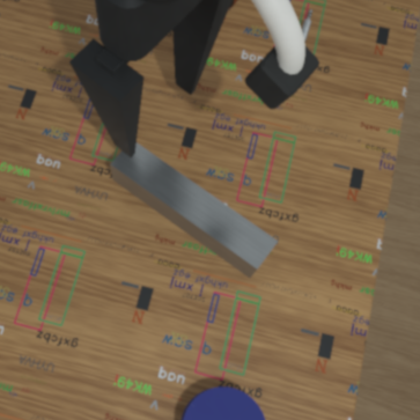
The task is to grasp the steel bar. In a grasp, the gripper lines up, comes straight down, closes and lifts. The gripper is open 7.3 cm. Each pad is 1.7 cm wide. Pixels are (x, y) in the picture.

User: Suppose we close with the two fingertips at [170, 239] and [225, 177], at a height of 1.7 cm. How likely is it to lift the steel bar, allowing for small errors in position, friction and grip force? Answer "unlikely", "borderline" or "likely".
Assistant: likely
